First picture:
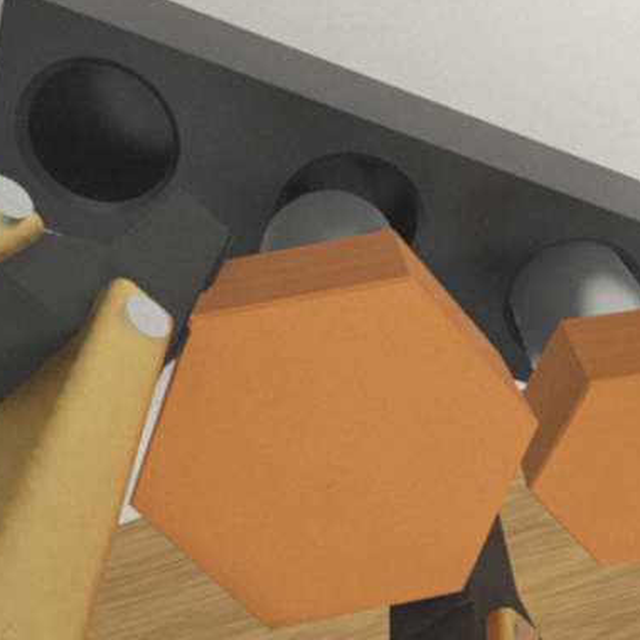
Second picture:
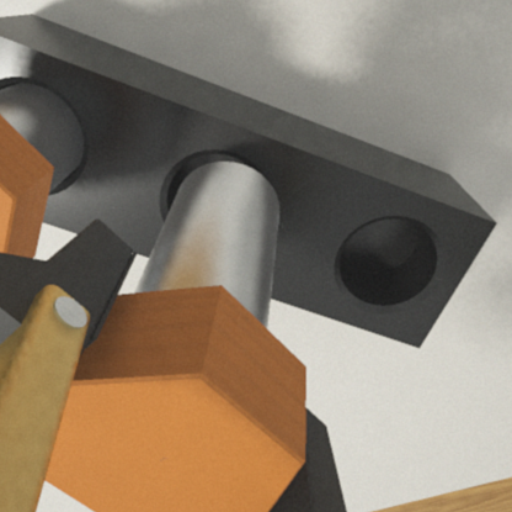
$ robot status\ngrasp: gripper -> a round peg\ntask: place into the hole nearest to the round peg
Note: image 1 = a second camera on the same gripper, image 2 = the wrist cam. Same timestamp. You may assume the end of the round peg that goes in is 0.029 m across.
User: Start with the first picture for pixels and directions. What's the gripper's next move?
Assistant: Tilt the round peg's rear end 2.7 degrees to the left and 8.8 degrees further from the camera, pivoting on its leading end. Shift the round peg 3.8 mm to the right and 3.7 mm nearer to the camera. Then slide it straight in.
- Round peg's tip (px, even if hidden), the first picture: (329, 254)
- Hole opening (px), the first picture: (350, 225)
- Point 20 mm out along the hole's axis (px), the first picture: (347, 263)
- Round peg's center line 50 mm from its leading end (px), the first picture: (332, 346)
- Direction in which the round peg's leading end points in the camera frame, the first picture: [-0.09, -0.25, 0.96]
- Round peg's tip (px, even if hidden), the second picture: (228, 205)
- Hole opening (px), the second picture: (216, 206)
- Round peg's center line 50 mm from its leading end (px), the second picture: (197, 326)
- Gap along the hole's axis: 8.4 mm
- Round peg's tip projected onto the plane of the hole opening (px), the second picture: (230, 195)
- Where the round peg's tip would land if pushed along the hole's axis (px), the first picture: (331, 239)
